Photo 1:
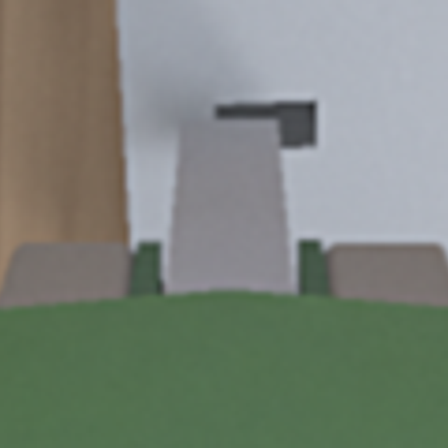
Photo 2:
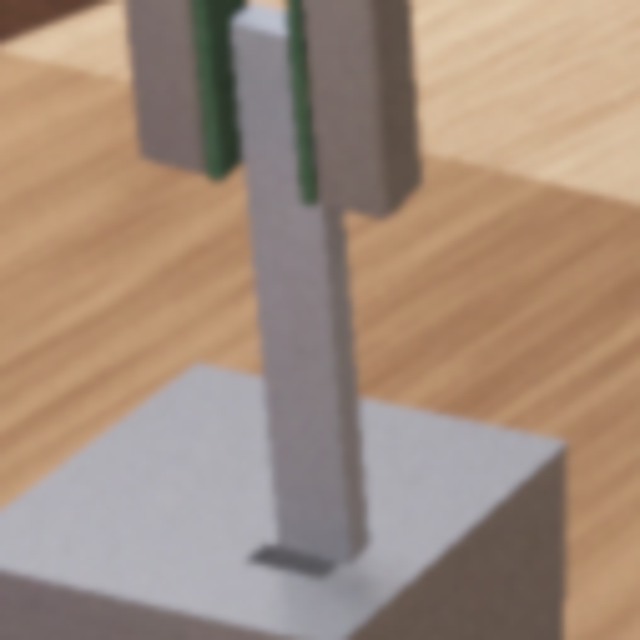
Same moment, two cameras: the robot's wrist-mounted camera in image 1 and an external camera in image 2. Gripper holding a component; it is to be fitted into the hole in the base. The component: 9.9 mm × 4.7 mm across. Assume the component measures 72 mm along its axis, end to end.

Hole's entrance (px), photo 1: (266, 126)
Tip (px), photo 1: (229, 142)
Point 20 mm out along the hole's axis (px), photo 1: (278, 216)
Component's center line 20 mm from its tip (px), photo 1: (229, 199)
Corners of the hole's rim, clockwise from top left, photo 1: (214, 104), (317, 99), (317, 147), (215, 152)
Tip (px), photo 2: (324, 545)
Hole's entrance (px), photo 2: (293, 561)
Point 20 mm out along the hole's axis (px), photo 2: (291, 409)
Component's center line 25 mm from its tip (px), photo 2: (309, 372)
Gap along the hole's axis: 3 mm
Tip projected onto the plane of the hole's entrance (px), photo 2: (324, 566)
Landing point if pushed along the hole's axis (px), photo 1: (228, 130)

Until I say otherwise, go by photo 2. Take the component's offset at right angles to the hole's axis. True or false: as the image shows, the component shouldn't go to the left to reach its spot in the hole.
False

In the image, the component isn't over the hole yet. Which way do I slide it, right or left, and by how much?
Left, 4 mm

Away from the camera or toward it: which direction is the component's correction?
Away from the camera.

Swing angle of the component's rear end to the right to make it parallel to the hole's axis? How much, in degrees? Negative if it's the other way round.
3.3

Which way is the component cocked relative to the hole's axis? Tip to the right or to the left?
Right

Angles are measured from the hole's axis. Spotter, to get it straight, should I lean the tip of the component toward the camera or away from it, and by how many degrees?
Toward the camera, 10.0°

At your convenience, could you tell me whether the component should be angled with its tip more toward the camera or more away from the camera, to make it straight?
Toward

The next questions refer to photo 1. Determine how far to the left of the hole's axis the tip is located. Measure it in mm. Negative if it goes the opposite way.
4

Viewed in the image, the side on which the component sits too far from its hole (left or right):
Left

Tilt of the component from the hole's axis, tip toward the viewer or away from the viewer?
Away

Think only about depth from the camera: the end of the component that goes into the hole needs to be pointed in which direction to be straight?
Toward the camera
